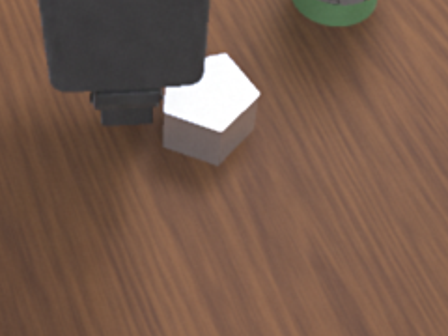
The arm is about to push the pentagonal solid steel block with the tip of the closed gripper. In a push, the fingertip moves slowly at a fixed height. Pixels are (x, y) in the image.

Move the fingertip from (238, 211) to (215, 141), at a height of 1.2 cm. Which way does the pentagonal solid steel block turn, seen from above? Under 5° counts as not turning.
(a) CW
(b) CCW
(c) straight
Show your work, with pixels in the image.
In the image, it goes mostly up.
The center of mass is at (206, 108).
The push's line passes through the center of mass.
Pushing up, through the center of mass, slides it with almost no turn.
Answer: c
